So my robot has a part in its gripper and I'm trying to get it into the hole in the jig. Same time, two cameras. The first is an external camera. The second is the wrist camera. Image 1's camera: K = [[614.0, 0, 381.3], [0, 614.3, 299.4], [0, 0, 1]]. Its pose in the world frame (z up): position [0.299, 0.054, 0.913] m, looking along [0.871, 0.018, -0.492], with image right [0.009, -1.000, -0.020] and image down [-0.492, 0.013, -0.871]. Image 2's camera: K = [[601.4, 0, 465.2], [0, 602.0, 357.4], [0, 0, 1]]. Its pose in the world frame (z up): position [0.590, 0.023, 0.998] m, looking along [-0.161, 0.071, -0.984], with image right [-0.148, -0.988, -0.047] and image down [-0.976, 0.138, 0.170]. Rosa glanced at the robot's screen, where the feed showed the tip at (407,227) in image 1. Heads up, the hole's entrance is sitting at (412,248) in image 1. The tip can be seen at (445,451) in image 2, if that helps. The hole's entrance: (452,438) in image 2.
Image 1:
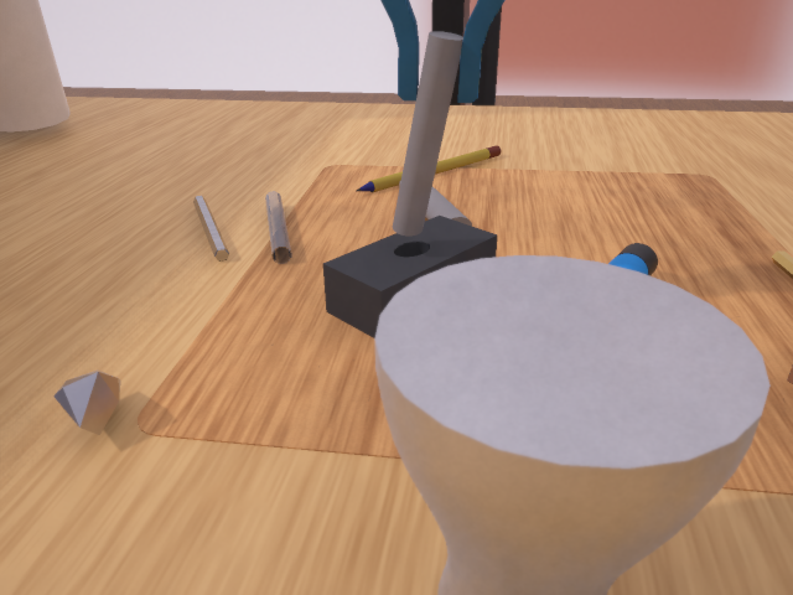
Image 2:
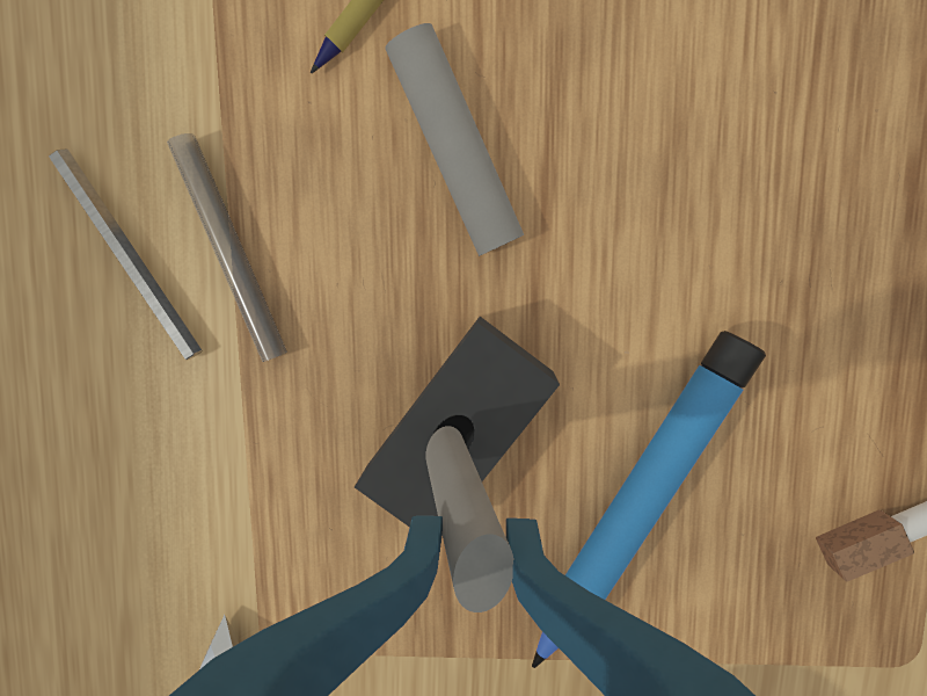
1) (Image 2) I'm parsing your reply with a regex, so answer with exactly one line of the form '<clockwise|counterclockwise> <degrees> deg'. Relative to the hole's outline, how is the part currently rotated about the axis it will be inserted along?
counterclockwise 25.3 deg

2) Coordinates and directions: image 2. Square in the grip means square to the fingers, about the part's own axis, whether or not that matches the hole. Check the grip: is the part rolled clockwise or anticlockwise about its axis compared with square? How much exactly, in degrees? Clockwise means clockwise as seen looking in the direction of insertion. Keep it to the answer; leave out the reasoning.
Clockwise, 10.4 degrees

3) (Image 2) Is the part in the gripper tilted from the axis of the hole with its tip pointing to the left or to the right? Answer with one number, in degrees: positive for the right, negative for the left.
-10.5

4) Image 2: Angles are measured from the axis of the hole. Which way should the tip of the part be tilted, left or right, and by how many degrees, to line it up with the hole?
Right, 10.5 degrees

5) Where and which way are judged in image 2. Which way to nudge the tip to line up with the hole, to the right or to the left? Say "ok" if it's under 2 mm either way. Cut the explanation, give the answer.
ok

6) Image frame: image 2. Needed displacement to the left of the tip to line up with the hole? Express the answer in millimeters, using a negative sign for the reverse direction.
-1.4

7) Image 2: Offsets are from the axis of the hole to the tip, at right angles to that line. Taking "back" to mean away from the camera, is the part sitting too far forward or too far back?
too far back

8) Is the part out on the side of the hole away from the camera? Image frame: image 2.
Yes

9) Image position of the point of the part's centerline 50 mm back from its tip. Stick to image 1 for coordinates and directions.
(432,103)

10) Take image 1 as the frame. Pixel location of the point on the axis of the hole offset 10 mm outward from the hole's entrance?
(412,226)

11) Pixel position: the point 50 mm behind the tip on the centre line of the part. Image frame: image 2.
(467,521)

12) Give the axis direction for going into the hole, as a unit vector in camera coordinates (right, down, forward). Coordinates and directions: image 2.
[0.05, -0.17, 0.98]

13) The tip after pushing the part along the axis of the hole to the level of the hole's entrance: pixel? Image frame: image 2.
(447,442)

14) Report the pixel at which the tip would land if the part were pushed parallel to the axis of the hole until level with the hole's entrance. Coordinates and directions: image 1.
(407,250)

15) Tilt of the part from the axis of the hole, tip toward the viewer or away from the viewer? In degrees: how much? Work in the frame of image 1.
Away, 1.8 degrees

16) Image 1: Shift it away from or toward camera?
Away
